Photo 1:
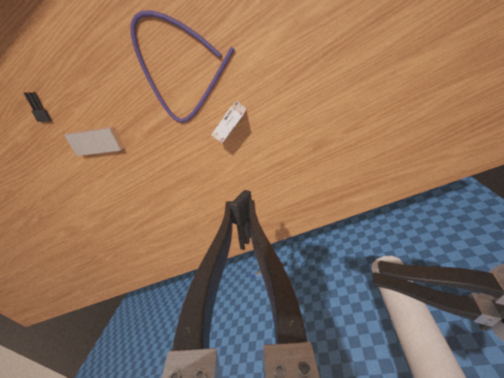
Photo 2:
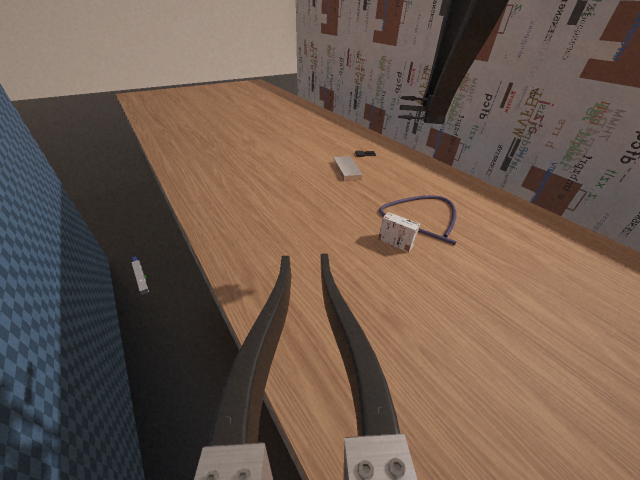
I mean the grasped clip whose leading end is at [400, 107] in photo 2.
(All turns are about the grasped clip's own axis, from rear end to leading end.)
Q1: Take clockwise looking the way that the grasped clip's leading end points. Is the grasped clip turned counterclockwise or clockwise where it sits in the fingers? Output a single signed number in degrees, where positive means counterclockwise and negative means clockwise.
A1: -29

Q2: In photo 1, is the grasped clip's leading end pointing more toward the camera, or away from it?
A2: Away

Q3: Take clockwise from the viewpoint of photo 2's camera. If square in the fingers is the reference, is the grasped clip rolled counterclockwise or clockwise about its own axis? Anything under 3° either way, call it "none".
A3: Counterclockwise

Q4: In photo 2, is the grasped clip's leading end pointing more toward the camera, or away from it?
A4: Toward

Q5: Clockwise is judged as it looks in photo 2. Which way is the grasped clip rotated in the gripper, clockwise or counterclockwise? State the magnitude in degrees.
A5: 29° counterclockwise

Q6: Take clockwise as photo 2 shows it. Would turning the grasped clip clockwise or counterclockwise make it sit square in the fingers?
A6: Clockwise
